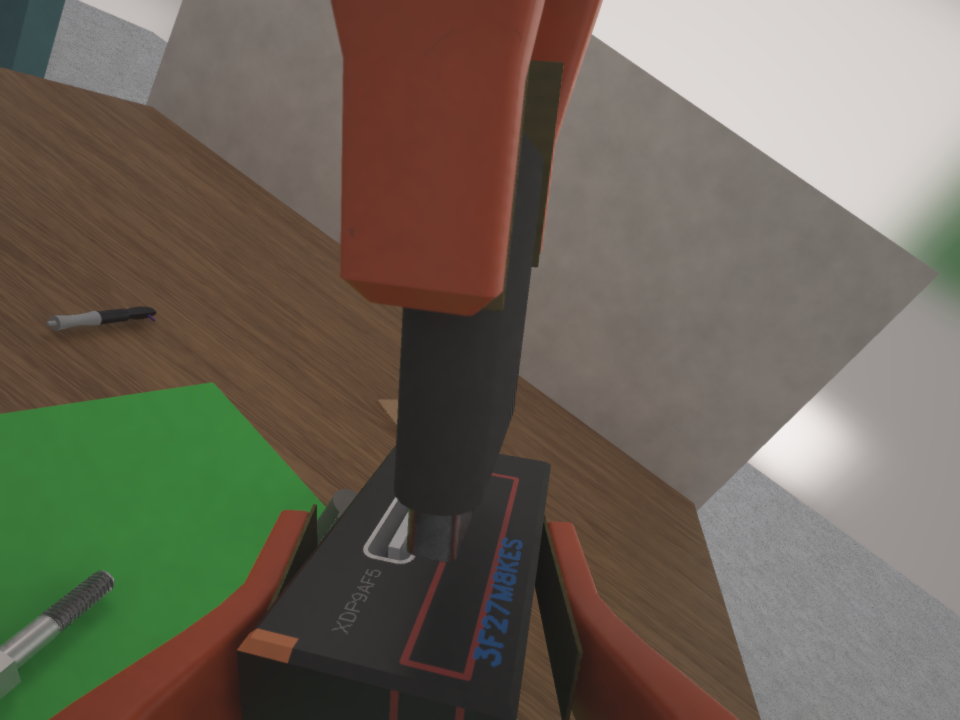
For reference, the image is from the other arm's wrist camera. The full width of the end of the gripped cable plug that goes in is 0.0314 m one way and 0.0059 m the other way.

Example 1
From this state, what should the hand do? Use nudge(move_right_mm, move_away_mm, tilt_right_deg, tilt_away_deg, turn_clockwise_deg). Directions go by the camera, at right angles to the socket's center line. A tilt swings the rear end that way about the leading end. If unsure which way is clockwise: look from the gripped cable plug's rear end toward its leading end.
nudge(-6.0, 12.7, 0, -1, 0)
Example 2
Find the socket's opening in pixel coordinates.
[420, 496]
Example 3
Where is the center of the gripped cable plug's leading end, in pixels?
[460, 488]
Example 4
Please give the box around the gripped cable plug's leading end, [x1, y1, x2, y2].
[403, 437, 499, 566]
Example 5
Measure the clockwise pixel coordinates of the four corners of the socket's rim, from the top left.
[429, 449], [460, 455], [407, 562], [364, 553]
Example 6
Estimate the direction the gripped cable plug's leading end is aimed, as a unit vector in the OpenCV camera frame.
[-0.09, 0.95, 0.30]
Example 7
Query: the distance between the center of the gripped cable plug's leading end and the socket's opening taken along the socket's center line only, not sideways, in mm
10 mm
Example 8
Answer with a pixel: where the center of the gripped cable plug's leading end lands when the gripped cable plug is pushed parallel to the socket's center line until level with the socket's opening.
[455, 548]
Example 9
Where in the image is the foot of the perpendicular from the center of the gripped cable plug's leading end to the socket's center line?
[423, 442]
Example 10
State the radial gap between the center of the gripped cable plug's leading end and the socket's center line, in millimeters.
14 mm
